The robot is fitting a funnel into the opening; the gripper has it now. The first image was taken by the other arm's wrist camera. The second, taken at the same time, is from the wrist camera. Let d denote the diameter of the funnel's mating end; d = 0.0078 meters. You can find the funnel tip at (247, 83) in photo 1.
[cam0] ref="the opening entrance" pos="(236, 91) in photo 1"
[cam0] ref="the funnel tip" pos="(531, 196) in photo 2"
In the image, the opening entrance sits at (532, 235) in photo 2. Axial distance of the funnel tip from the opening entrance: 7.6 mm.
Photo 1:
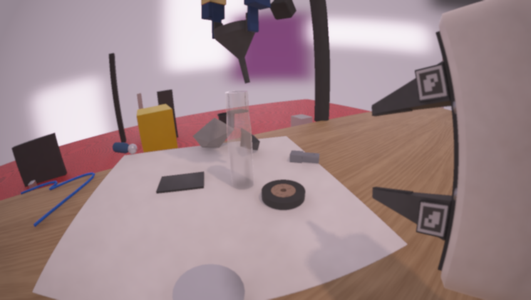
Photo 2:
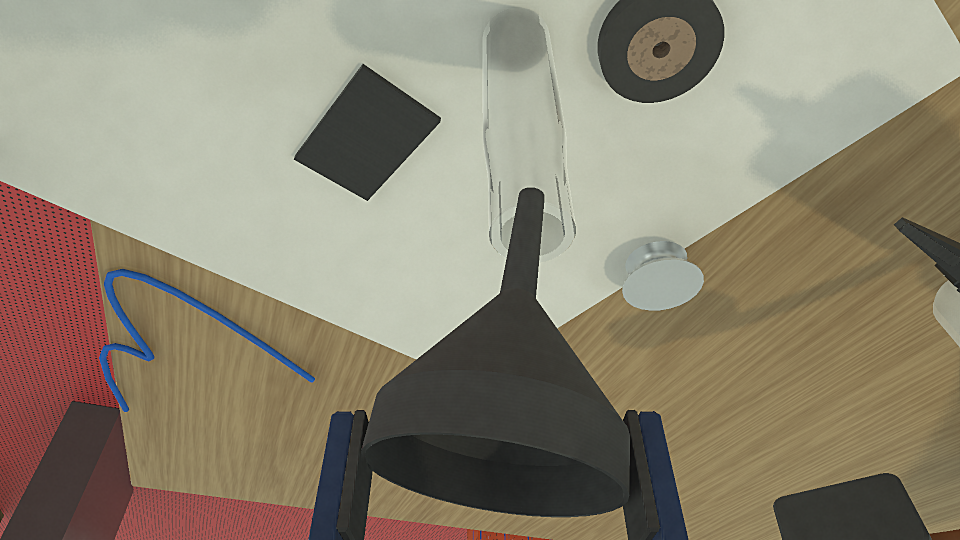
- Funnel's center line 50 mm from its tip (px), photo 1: (237, 40)
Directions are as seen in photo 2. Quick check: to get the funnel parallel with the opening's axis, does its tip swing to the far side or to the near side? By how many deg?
Far side, 6°
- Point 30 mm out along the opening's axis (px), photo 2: (539, 323)
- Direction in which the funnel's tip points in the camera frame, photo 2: [0.15, -0.81, 0.56]
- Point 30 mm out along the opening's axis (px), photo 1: (235, 63)
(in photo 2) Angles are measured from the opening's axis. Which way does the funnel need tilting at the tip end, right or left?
Left
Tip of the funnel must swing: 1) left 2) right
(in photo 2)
1
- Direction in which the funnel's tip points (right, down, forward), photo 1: [0.22, 0.90, 0.37]
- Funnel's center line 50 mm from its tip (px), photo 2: (504, 390)
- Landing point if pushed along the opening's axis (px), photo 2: (529, 175)
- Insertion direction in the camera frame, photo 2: [0.00, -0.75, 0.66]
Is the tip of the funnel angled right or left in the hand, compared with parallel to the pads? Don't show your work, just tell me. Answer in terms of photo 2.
Right
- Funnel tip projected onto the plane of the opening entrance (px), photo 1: (247, 89)
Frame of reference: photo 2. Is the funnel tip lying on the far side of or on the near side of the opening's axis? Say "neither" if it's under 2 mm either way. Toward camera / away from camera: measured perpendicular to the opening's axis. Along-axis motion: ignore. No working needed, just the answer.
Near side
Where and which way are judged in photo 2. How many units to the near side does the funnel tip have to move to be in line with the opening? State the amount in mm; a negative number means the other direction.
-20.9
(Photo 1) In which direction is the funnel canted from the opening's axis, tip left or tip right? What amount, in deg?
Right, 11°
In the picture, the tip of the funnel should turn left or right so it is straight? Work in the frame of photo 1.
left
